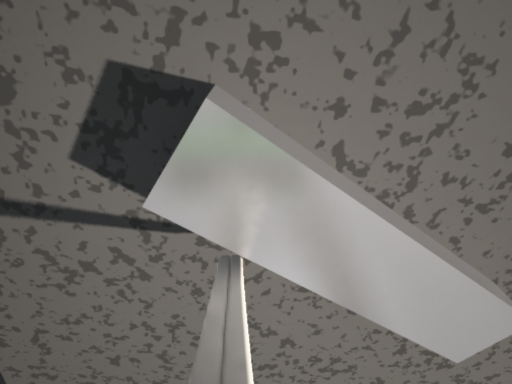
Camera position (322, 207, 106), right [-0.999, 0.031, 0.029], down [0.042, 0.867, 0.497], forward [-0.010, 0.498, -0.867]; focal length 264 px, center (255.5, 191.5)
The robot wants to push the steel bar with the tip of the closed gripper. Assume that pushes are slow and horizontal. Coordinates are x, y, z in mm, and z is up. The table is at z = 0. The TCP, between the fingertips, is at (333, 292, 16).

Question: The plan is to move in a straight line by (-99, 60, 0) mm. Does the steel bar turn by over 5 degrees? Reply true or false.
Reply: false
